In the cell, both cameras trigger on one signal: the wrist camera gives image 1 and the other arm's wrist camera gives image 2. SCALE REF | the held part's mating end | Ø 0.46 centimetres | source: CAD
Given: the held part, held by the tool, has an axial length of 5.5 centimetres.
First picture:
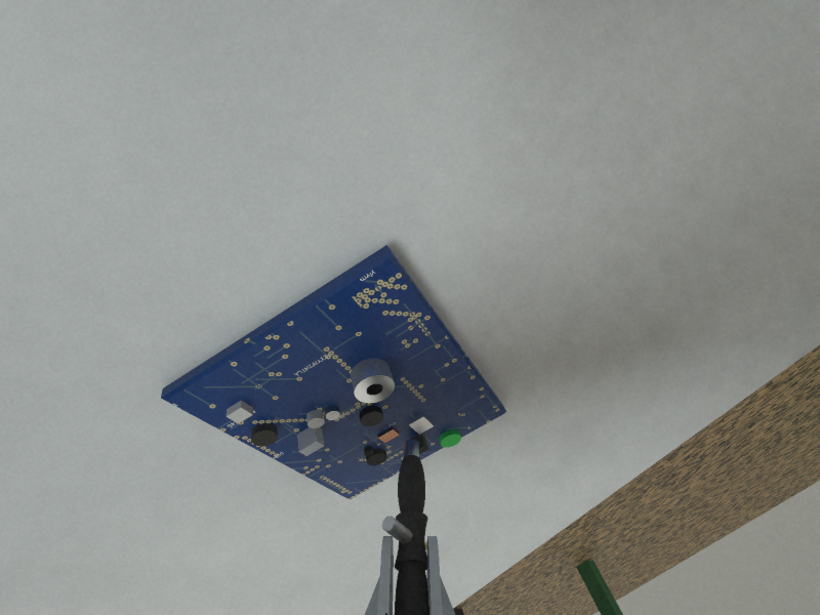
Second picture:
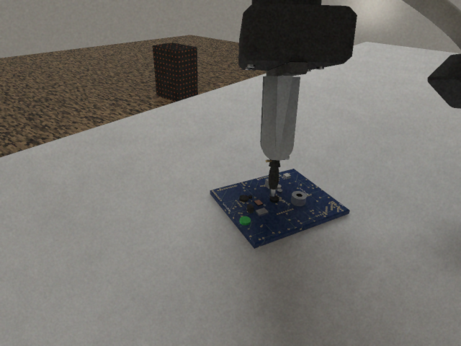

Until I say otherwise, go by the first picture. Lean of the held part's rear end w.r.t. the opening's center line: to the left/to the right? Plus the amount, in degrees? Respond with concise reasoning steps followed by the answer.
Tip at (411, 443)
30 mm back along its center line: (411, 547)
If it were straight, that would be at (442, 542)
The difference has a component of 31.1 px to the left
At about 3.95 px/mm, that's 31.1 / 3.95 = 7.9 mm
Its rear end leans asin(7.9 / 30) = 15° that way, so its tip points to the right
So: 15° left
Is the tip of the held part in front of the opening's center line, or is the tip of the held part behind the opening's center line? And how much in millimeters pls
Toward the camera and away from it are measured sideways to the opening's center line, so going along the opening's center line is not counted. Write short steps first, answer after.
The first picture: tip at (411, 443), opening at (374, 389)
The second picture: tip at (272, 195), opening at (299, 195)
Let g be the gap along the axis, d the offset away from the first picture's camera, and s the offset to the right in the first picture
s ≈ 5.9 mm
In the first picture it looks 18.7 mm out along the axis: 0.77 g + 0.63 d - 0.02 s = 18.7
In the second picture it looks -19.2 mm across the axis (right is positive): -0.92 d + 0.4 s = -19.2
Solving: g = 5.3 mm, d = 23.4 mm
So: 23.4 mm behind
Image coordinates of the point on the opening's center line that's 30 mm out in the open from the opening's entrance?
(401, 489)
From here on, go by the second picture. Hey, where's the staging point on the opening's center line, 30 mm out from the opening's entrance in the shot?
(305, 161)
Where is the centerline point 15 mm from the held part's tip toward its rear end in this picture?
(273, 176)
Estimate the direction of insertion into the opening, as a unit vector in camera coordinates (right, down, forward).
[-0.04, 0.86, 0.51]
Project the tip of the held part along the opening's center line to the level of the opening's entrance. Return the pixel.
(271, 201)
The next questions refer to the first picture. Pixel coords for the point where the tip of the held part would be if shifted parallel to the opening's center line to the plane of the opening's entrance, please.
(407, 429)
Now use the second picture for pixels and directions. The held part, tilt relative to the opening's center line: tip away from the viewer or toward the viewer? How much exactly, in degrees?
15° toward
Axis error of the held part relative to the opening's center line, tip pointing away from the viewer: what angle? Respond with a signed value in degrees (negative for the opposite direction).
-15
